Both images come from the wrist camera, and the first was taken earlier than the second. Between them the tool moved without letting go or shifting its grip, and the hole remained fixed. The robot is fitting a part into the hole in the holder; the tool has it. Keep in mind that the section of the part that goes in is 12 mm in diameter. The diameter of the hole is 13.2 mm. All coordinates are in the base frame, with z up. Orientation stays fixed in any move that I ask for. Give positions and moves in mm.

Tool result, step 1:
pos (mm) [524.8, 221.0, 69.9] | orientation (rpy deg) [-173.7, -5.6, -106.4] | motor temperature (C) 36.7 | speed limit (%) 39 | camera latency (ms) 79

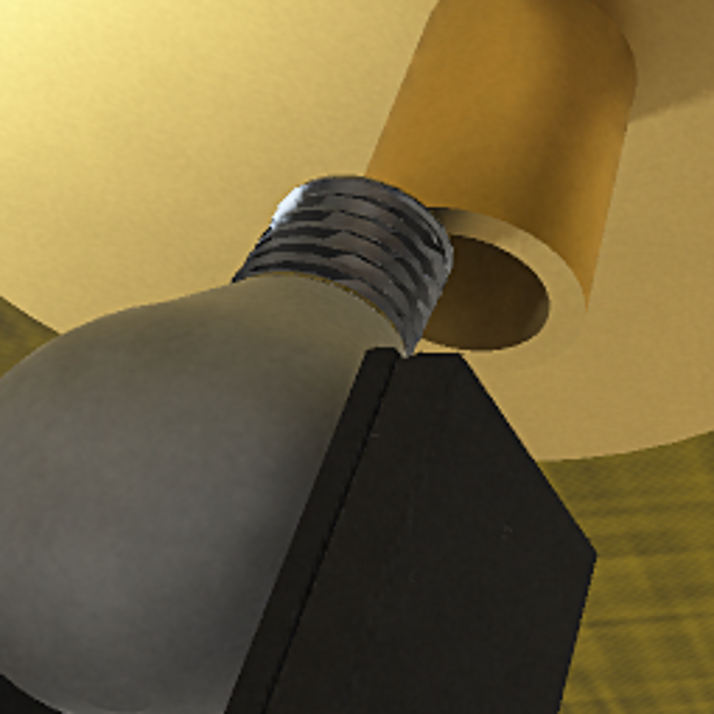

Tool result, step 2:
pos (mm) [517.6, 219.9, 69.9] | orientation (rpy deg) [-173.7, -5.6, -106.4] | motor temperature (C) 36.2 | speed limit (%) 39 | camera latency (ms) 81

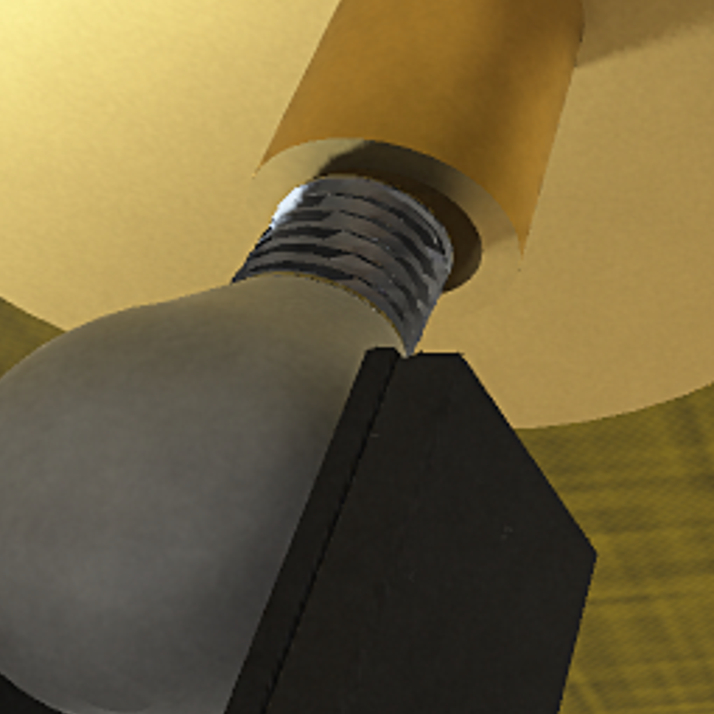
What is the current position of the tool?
[517.6, 219.9, 69.9]

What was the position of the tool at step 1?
[524.8, 221.0, 69.9]

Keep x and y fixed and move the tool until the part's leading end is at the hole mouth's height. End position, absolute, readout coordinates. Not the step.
[517.6, 219.9, 67.9]

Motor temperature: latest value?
36.2 C

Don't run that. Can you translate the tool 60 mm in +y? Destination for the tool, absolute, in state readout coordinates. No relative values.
[517.6, 279.9, 69.9]
